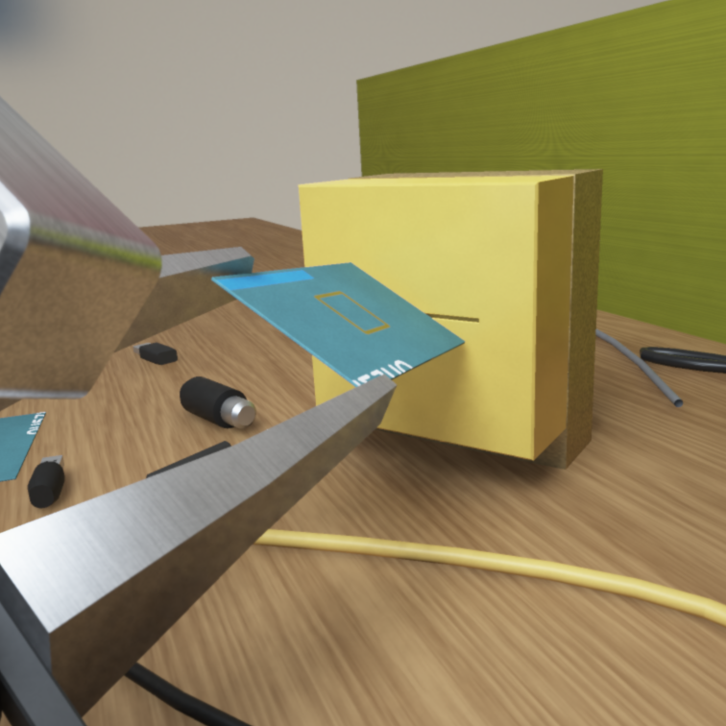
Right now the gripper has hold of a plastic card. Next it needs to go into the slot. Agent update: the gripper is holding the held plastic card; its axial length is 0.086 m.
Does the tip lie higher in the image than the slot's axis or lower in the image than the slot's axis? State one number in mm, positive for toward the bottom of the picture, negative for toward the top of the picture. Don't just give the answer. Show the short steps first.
Tip at (406, 301), slot at (413, 314)
Gap along the axis ≈ 4.0 mm
Pushed straight in, it lands at (412, 299)
Its miss has a component of 14.2 px toward the top of the picture
Scale that way ≈ 2.63 px/mm
Offset = 14.2 / 2.63 = 5.4 mm
So: -5.4
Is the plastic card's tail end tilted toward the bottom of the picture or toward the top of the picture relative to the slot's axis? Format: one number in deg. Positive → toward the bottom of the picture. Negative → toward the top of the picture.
-2
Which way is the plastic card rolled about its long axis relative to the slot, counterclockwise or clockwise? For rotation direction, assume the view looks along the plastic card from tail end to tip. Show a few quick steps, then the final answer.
Across its tip, its midline runs from (353, 265) to (462, 340)
Matched to the slot, that would run from (345, 298) to (472, 305)
So it's rolled about 30° clockwise
So: Clockwise
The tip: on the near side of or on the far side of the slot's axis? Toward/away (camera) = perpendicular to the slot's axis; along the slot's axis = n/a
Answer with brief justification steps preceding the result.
Tip at (406, 301), slot at (413, 314)
Gap along the axis ≈ 4.0 mm
Pushed straight in, it lands at (412, 299)
Its miss has a component of 3.9 px to the near side
Scale that way ≈ 2.19 px/mm
Offset = 3.9 / 2.19 = 1.8 mm
So: Near side
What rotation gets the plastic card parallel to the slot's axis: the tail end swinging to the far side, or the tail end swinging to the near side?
Far side
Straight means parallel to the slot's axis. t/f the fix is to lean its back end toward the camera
false
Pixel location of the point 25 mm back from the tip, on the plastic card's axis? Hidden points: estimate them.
(379, 308)
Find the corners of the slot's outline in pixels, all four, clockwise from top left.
(357, 306), (476, 318), (476, 322), (357, 310)
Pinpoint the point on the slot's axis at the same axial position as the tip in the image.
(408, 316)
